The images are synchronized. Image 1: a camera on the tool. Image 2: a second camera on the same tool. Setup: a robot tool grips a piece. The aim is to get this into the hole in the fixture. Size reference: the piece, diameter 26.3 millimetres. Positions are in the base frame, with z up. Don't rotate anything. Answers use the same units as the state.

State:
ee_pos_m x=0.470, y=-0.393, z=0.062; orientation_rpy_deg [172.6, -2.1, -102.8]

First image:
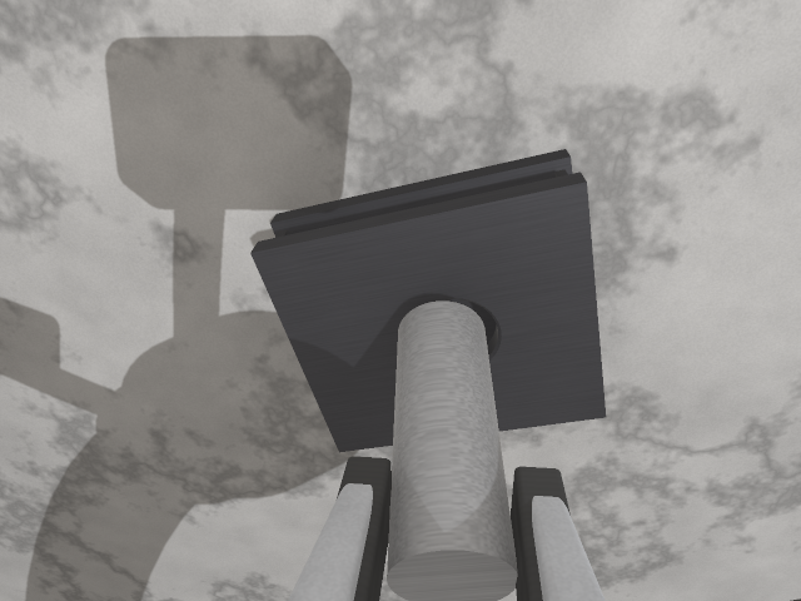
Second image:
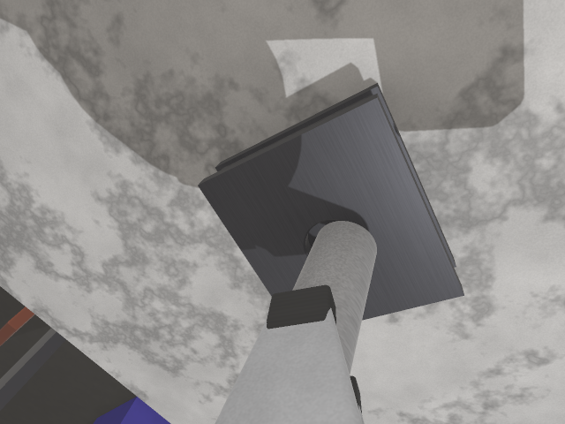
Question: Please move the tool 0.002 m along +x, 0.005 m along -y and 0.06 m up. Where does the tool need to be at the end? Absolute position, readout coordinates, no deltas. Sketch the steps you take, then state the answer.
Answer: Now at x=0.470, y=-0.393, z=0.062
Move by x=0.002, y=-0.005, z=0.060
x: 0.470 + 0.002 = 0.472
y: -0.393 - 0.005 = -0.398
z: 0.062 + 0.060 = 0.122
Final answer: x=0.472, y=-0.398, z=0.122
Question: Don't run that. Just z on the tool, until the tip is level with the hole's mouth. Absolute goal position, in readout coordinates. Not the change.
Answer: x=0.470, y=-0.393, z=0.055
